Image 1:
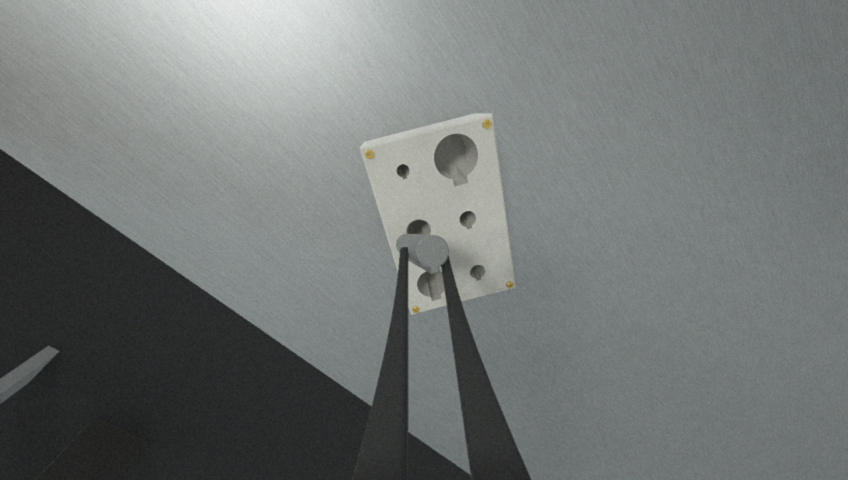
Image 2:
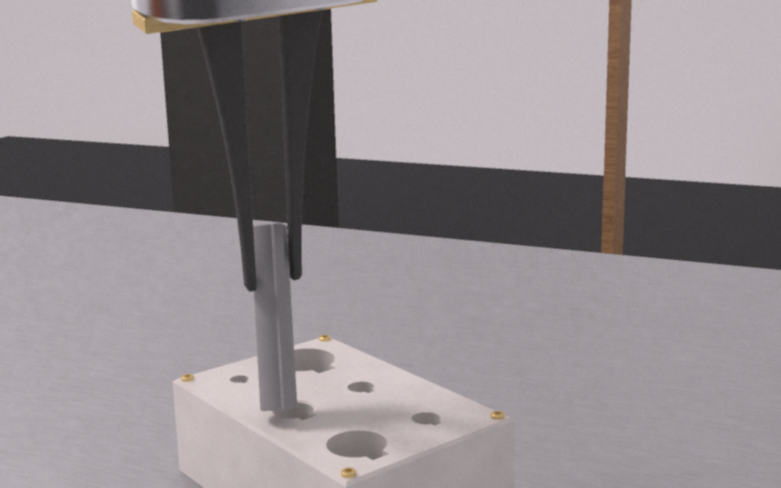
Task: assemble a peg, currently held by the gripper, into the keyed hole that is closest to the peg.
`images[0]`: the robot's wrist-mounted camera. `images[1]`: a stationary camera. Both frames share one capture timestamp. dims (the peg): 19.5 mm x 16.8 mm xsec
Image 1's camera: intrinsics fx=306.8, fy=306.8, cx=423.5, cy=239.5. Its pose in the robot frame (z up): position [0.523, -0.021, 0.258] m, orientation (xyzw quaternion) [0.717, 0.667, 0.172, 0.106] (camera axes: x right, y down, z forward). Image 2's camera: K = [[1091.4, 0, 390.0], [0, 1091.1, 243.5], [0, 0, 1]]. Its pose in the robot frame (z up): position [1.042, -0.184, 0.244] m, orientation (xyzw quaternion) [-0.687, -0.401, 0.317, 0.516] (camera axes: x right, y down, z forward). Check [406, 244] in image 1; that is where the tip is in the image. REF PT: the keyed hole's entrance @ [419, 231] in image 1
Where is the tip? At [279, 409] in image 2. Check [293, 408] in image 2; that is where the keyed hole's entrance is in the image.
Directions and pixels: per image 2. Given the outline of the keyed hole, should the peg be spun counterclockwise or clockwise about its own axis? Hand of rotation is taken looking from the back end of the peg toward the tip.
counterclockwise
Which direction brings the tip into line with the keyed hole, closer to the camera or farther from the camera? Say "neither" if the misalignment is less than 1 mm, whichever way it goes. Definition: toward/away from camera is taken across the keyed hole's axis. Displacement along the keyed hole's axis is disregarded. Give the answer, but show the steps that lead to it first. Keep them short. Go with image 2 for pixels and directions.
Image 2: tip at [279, 409], keyed hole at [293, 408]
Image 1: tip at [406, 244], keyed hole at [419, 231]
Let g be the gap along the axis, d the offset away from image 2's camera, and s the offset to the right in image 2
s ≈ -6.7 mm
In image 2 it looks 0.1 mm out along the axis: 0.91 g + 0.4 d = 0.1
In image 1 it looks 7.3 mm out along the axis: 0.37 g - 0.79 d + 0.5 s = 7.3
Solving: g = 5.0 mm, d = -11.1 mm
=> farther
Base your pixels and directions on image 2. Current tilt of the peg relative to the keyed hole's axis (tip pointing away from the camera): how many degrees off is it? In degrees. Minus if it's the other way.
-22
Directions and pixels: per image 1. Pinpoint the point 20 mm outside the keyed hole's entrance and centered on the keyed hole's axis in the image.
[421, 241]
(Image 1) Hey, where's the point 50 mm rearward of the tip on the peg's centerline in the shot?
[419, 248]
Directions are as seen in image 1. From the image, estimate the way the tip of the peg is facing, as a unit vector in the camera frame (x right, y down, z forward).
[-0.21, -0.03, 0.98]
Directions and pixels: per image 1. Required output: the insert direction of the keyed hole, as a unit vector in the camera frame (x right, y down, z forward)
[-0.11, -0.38, 0.92]
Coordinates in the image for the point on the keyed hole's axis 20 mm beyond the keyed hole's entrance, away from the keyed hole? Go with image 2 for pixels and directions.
[291, 368]
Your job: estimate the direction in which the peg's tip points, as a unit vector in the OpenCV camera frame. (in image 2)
[0.07, 0.99, -0.10]
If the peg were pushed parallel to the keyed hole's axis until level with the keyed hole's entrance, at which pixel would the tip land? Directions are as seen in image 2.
[279, 419]
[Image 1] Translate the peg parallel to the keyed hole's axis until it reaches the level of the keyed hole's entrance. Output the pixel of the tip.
[406, 242]
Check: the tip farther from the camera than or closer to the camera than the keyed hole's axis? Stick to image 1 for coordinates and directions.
farther
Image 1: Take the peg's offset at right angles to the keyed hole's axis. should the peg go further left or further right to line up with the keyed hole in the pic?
further right
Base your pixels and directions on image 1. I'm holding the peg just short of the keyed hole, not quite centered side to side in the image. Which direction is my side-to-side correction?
Rightward.
